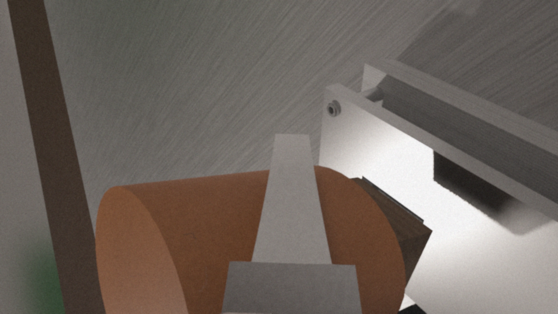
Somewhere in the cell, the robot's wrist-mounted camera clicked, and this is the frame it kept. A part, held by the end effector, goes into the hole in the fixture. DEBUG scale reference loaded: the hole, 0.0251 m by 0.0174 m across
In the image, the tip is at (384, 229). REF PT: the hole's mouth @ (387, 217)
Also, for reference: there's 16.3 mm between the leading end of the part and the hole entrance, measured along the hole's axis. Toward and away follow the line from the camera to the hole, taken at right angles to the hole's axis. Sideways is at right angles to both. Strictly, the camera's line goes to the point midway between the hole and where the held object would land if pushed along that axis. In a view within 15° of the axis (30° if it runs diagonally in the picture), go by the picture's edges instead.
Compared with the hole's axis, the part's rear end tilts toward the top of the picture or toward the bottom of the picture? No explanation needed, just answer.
up

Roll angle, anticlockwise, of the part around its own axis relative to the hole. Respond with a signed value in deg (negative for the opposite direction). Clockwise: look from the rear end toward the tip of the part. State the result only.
0.0

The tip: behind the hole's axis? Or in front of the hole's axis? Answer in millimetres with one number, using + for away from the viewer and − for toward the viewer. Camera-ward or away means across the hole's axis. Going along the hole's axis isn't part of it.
-17.9

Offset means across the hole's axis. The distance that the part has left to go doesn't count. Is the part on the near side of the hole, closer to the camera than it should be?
Yes

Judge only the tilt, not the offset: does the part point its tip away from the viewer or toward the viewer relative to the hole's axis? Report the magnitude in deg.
away, 14.3 degrees

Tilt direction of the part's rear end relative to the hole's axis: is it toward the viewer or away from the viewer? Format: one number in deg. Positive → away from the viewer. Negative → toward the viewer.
-14.3

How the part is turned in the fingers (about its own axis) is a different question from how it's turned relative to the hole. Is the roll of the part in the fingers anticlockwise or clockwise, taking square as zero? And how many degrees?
0.0 degrees

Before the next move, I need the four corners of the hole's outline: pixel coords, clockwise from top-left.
(362, 174), (424, 220), (413, 262), (356, 215)

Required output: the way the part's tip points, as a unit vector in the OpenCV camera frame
[0.78, -0.07, 0.62]

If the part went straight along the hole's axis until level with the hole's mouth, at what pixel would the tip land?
(426, 205)
